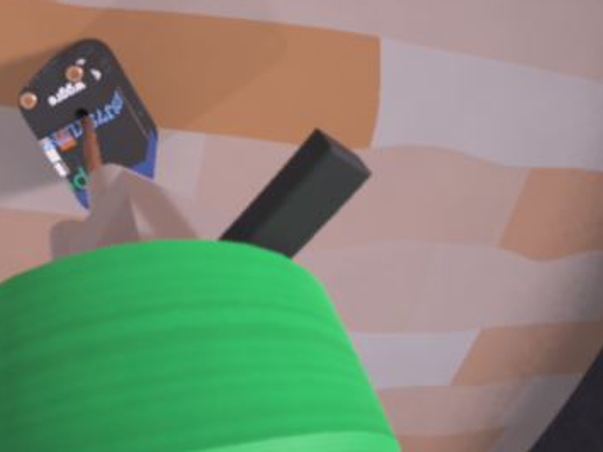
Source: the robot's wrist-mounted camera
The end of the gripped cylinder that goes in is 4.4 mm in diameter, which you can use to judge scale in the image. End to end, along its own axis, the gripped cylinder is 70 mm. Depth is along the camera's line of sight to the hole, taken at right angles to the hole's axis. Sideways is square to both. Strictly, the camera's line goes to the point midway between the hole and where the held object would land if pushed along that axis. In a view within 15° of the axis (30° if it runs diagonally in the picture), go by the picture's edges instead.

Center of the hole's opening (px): (81, 115)
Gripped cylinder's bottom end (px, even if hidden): (86, 120)
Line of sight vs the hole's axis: 21 degrees
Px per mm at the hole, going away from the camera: 2.7
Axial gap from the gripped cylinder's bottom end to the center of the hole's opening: 0.7 mm
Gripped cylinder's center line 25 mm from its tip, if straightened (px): (72, 148)
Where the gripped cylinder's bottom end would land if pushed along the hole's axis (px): (86, 120)

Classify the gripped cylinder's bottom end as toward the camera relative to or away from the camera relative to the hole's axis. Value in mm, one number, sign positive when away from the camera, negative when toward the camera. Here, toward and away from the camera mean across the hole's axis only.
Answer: 0.8

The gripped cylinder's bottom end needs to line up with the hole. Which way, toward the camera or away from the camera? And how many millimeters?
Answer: Toward, 0.8 mm

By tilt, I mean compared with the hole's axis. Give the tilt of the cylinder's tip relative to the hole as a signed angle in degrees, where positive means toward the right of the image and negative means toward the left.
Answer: -18°

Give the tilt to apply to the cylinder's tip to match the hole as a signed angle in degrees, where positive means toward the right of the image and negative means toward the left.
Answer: +18°

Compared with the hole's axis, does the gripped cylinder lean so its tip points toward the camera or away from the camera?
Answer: Toward

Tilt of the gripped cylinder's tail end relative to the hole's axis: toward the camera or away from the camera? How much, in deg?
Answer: Away, 4 degrees
